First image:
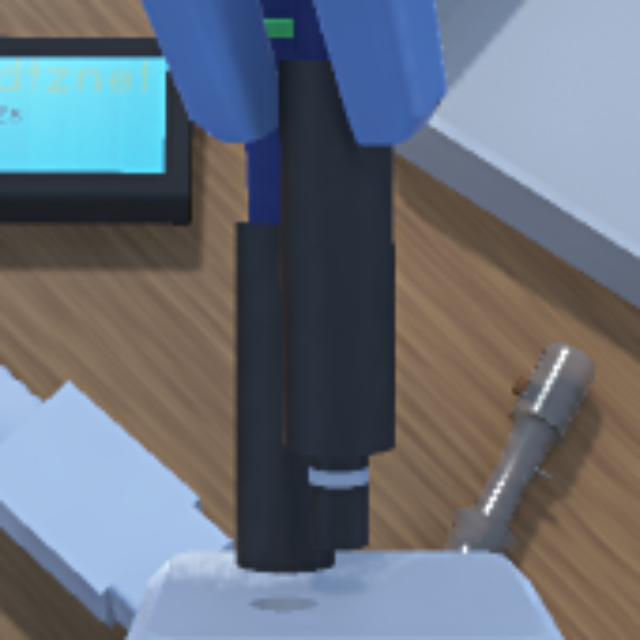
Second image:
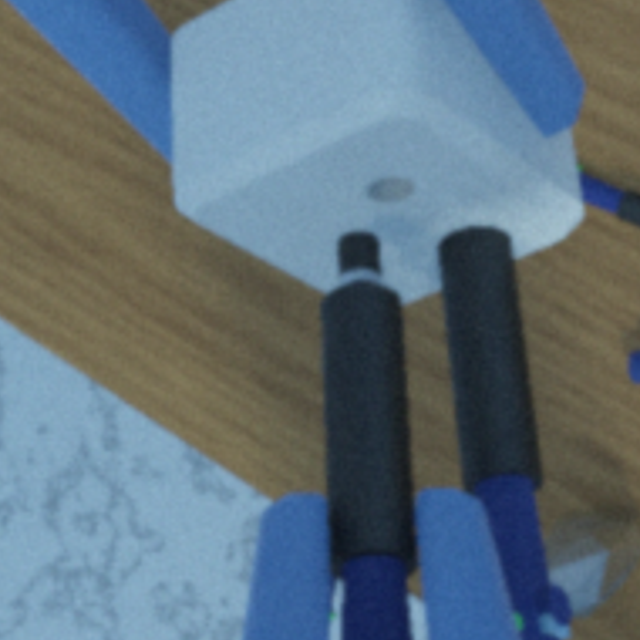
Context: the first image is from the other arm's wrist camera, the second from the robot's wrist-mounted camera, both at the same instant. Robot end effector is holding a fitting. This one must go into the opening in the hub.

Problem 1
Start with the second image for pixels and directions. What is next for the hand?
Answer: Swing the fitting's tail end 4° away from the camera, pivoting on its tip. Shift the fitting 3.1 mm right and 1.6 mm towards the camera. Then slide it straight in.
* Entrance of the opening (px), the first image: (284, 603)
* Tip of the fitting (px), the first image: (339, 544)
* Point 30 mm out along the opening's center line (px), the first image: (283, 110)
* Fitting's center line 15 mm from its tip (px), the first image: (338, 299)
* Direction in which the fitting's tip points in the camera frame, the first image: [0.01, 0.99, 0.16]
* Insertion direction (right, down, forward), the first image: [0.00, 1.00, 0.09]
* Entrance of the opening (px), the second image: (390, 190)
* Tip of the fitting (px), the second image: (358, 241)
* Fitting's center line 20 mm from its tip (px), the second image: (368, 457)
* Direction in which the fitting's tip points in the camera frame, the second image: [-0.03, -0.84, 0.54]
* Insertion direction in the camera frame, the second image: [-0.07, -0.87, 0.49]
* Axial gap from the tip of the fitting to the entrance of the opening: 3.8 mm
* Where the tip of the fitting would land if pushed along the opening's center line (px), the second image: (355, 203)
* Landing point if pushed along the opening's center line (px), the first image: (339, 605)
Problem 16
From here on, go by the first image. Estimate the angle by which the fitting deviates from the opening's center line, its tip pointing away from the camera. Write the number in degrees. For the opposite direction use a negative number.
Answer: 4
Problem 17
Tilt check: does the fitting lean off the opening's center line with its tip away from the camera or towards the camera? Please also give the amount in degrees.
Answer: 4° away
